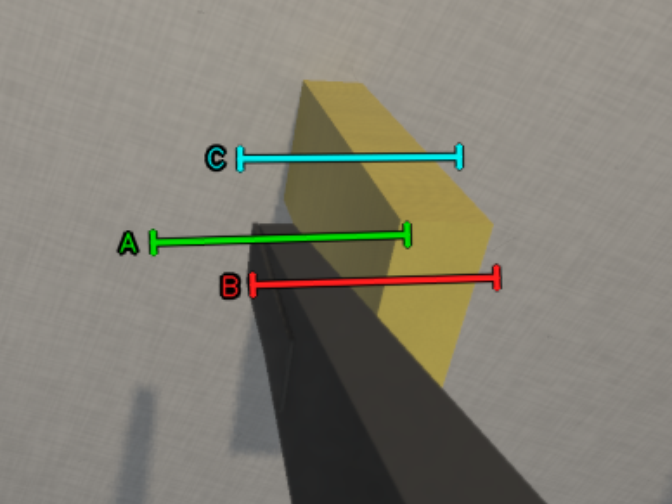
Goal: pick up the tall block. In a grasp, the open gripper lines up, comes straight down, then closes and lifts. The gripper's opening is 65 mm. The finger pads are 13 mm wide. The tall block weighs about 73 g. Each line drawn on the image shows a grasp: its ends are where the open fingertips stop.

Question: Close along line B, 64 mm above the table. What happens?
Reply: It's held firmly, and lifts cleanly.
